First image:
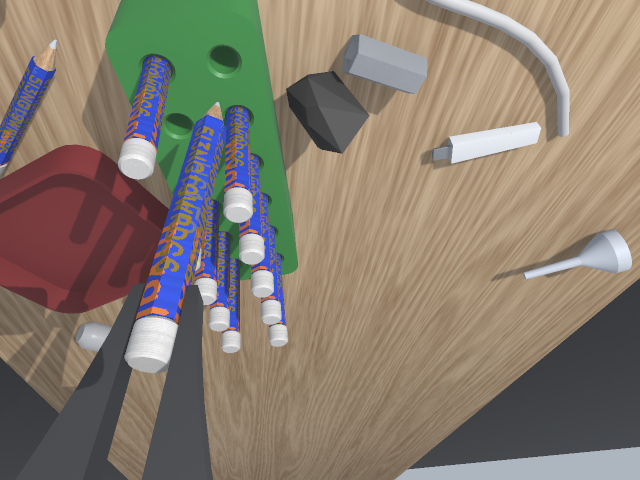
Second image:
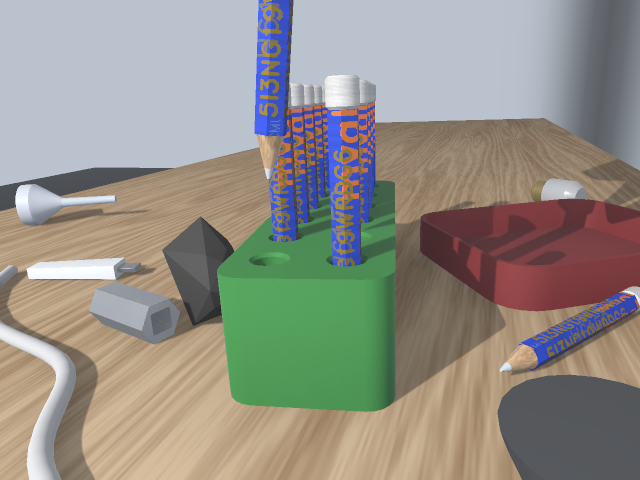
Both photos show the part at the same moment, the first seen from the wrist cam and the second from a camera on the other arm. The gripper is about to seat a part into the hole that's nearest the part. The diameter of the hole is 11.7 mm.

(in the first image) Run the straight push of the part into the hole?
No. Tilt the part's tail end 7° right, pivoting on its leading end. Shift the part 1.7 mm right and 0.7 mm towards the camera. Then slide it straight in.
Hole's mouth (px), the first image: (224, 62)
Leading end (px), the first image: (217, 103)
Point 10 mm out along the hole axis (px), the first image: (223, 75)
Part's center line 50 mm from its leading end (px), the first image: (190, 204)
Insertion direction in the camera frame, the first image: [-0.10, -0.77, 0.62]
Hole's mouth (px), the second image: (269, 258)
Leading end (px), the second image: (268, 178)
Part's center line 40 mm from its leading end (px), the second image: (274, 47)
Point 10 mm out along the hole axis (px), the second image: (267, 230)
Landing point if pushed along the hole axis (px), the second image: (274, 258)
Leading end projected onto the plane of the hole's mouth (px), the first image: (219, 63)
